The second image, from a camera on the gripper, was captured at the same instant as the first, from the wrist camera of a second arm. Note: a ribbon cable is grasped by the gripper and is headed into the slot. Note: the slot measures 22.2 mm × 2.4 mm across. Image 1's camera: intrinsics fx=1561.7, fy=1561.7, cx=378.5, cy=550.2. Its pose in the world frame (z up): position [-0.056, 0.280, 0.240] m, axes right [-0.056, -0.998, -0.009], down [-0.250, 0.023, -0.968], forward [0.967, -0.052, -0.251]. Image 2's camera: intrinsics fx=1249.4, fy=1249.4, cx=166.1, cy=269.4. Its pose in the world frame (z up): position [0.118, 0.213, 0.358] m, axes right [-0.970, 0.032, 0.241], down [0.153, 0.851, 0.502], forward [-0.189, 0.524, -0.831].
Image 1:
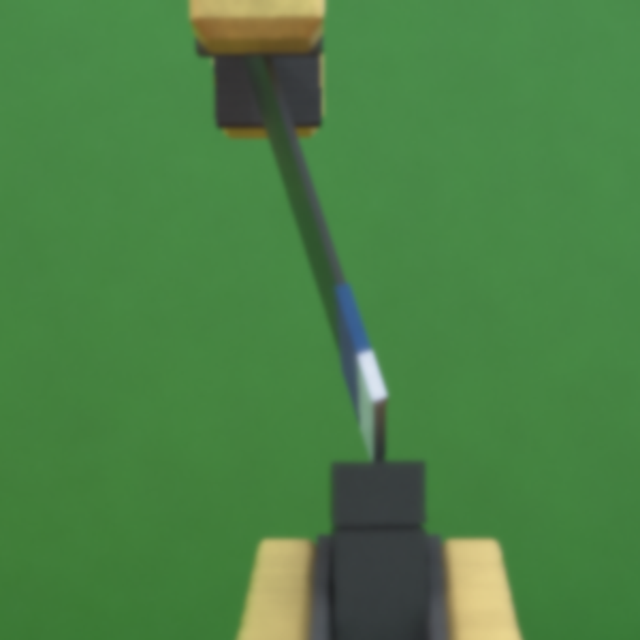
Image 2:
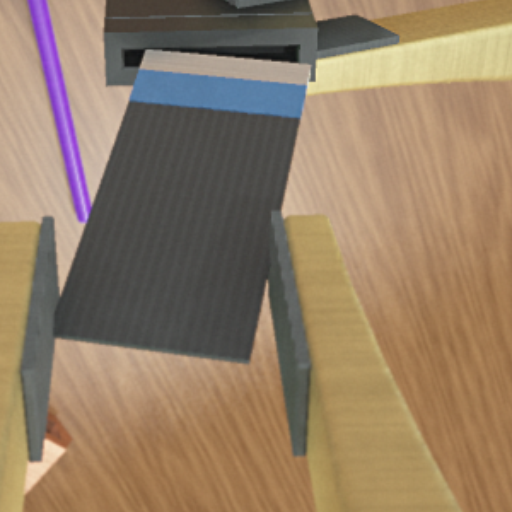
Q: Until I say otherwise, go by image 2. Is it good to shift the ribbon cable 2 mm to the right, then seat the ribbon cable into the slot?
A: Not yet. That move goes the wrong way. Swing the ribbon cable's back end 14.9 degrees to the right and 14.6 degrees toward the viewer, pivoting on its tip. Shift the ribbon cable 2 mm to the left. Then guide it straight in.

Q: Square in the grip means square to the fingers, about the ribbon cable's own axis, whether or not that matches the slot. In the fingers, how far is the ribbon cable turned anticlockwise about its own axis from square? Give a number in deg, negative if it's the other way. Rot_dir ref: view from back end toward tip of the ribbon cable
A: 1.9
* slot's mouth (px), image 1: [372, 466]
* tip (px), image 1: [379, 434]
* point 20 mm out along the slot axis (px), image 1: [367, 236]
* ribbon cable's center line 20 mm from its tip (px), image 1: [311, 226]
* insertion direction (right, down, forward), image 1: [0.02, 1.00, 0.02]
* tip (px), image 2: [227, 60]
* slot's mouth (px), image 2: [210, 57]
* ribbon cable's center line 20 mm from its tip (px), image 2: [197, 167]
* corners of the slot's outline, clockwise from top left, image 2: [123, 50], [297, 46], [297, 64], [124, 68]
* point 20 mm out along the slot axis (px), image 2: [218, 123]
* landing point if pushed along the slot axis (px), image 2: [226, 52]
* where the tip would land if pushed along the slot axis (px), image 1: [380, 465]
